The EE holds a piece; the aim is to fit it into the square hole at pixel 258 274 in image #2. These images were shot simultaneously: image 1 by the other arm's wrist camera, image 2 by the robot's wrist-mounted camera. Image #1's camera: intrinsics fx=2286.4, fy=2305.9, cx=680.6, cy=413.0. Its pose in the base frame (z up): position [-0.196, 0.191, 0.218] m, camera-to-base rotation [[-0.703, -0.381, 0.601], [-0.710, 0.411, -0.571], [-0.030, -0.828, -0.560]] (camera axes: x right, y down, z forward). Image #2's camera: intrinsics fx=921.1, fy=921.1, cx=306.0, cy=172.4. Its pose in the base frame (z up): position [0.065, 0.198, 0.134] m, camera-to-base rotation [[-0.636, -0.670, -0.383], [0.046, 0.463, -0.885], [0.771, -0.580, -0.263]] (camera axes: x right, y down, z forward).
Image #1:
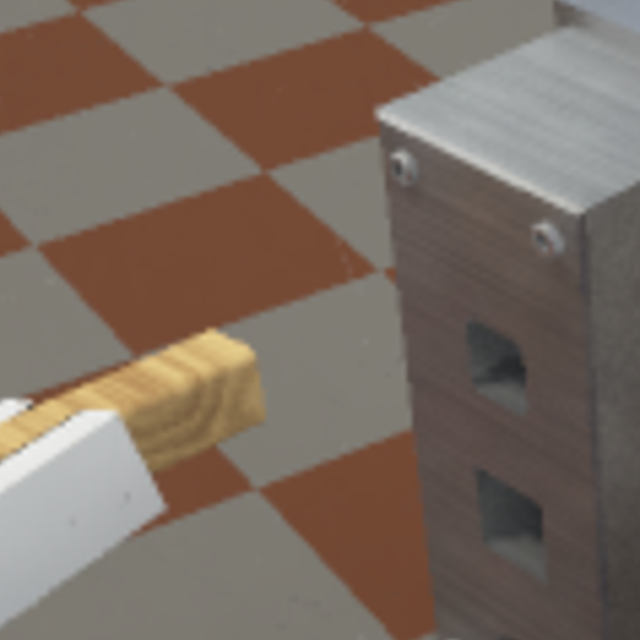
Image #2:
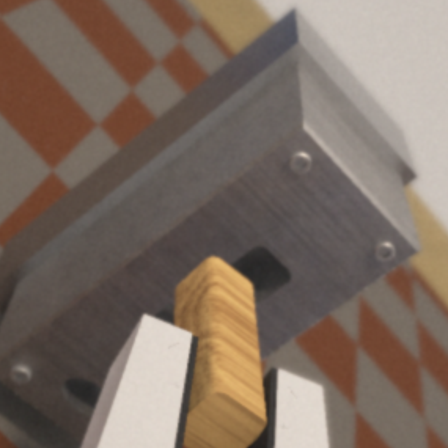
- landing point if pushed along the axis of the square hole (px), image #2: (220, 209)
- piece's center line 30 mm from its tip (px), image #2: (219, 415)
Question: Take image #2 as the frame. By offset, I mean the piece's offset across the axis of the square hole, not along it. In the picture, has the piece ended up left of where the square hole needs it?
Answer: Yes
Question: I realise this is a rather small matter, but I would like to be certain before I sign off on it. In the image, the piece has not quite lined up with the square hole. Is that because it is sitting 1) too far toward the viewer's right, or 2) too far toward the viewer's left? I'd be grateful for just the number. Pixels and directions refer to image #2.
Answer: 2
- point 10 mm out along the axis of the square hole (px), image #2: (257, 304)
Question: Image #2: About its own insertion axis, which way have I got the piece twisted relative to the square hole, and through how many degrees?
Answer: Counterclockwise, through 5 degrees.
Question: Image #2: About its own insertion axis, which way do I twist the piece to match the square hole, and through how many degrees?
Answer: Clockwise, through 5 degrees.
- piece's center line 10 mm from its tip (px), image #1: (165, 408)
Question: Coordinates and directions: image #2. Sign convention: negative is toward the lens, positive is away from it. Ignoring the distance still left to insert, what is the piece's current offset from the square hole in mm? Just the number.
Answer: -14.6
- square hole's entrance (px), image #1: (496, 367)
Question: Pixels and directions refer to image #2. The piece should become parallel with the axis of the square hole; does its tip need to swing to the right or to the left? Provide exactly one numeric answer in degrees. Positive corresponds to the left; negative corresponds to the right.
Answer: -4
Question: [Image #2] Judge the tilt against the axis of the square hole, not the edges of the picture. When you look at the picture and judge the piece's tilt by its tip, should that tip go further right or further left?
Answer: The tip should go further right.
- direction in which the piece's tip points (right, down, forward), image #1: [0.69, -0.38, 0.62]
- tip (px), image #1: (235, 376)
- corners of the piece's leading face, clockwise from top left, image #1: (204, 326), (255, 350), (267, 426), (216, 401)
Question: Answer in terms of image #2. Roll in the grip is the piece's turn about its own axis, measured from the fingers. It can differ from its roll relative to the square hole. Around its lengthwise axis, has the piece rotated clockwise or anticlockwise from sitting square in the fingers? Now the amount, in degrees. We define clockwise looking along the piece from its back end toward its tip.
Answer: clockwise, 17°
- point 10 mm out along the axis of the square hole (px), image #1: (433, 401)
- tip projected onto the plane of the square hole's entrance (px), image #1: (410, 290)
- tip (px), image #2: (214, 289)
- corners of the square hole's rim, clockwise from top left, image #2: (219, 272), (260, 242), (296, 277), (255, 306)
